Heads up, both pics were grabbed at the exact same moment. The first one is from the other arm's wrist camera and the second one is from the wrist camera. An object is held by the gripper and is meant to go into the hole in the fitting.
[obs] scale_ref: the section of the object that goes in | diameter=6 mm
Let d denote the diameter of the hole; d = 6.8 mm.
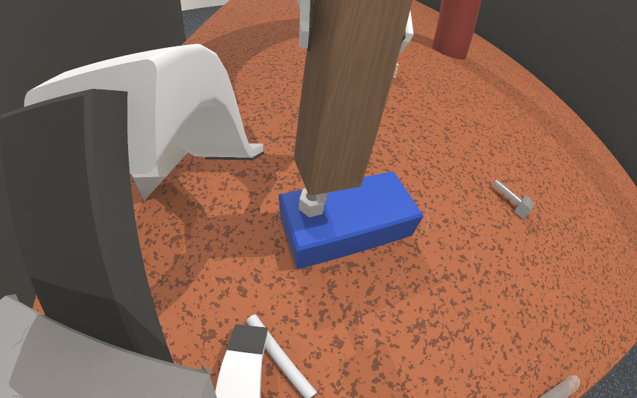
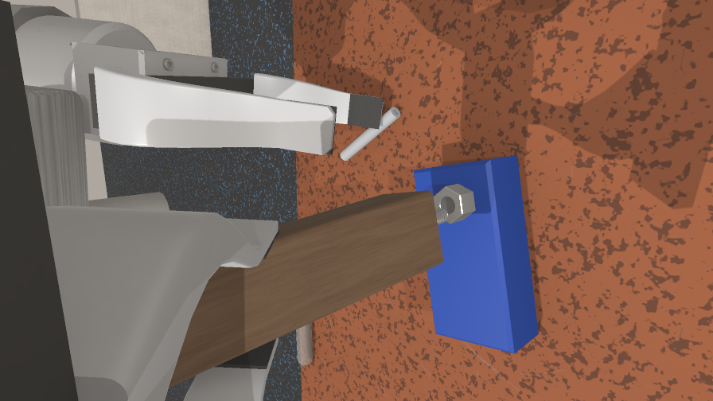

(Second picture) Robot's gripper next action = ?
Tilt the object's back end 3° toward the top of the picture, pivoting on its tip. Shift the object 3 mm toward the top of the picture and 3 mm toward the viewer. Then guide it straight in.
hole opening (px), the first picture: (312, 195)
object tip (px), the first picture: (321, 197)
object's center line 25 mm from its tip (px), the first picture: (328, 162)
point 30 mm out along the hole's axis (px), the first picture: (316, 152)
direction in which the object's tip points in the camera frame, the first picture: [-0.12, 0.64, 0.76]
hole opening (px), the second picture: (447, 205)
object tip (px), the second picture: (442, 215)
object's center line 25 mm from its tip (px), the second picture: (400, 230)
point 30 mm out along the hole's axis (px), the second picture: (395, 218)
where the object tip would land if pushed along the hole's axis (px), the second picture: (443, 215)
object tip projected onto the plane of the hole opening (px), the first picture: (321, 197)

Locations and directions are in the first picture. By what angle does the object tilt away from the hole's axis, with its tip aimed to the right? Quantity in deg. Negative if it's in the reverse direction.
-3

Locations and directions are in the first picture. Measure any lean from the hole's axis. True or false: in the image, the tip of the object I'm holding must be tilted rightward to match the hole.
True
